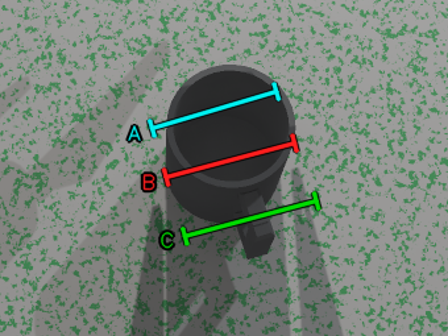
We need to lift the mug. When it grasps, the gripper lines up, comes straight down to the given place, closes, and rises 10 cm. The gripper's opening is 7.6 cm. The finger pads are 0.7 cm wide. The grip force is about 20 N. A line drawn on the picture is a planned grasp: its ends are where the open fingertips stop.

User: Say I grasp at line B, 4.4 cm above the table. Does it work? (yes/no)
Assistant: yes
